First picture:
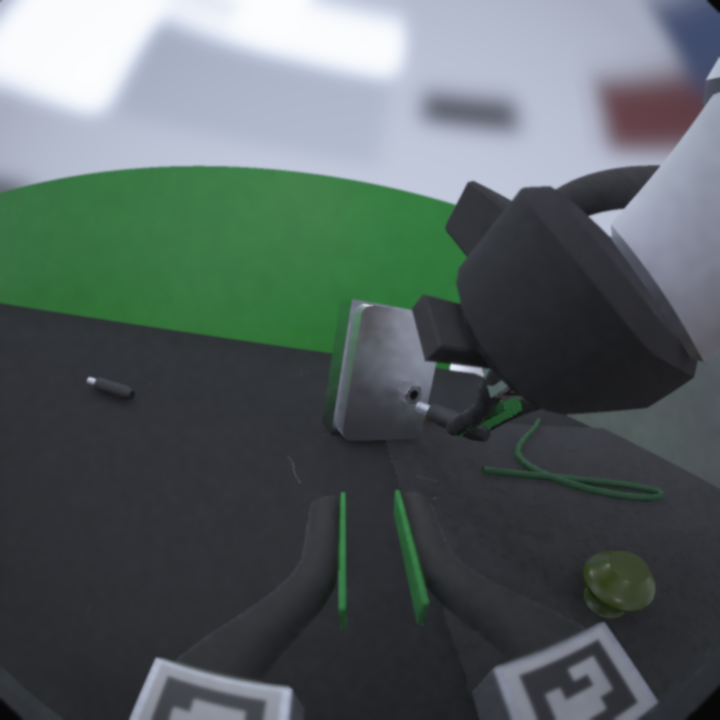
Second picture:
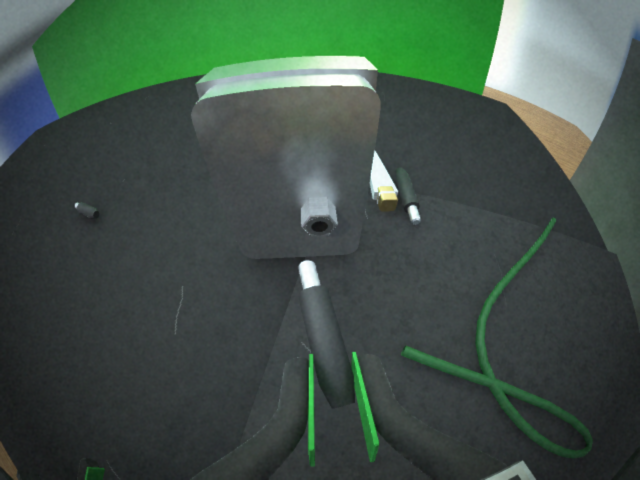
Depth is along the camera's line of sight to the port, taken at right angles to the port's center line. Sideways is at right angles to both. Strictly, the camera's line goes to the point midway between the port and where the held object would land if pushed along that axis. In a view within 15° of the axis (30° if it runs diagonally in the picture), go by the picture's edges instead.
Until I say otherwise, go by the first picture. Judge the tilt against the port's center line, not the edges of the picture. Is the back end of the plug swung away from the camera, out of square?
Yes
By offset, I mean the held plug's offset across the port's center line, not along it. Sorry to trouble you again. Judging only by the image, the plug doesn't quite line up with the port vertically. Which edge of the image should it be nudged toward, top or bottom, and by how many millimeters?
Top, 4.2 mm
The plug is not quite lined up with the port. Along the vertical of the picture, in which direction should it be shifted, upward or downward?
Upward
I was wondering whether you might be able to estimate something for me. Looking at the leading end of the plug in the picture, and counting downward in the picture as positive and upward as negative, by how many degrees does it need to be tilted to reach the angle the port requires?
-6°
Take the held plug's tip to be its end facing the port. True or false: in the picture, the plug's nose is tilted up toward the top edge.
False
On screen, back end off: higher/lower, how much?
Higher, 6°
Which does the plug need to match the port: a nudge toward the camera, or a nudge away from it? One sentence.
It needs a nudge away from the camera.
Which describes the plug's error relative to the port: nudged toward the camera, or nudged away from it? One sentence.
It's nudged toward the camera.
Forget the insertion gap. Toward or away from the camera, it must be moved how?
Away from the camera
